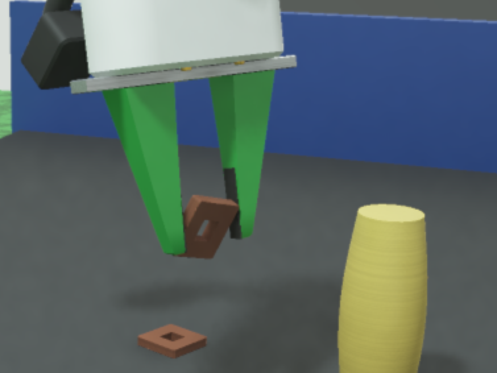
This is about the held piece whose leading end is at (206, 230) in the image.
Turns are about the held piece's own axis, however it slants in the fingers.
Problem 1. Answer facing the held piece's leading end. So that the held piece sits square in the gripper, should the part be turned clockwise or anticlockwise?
Anticlockwise
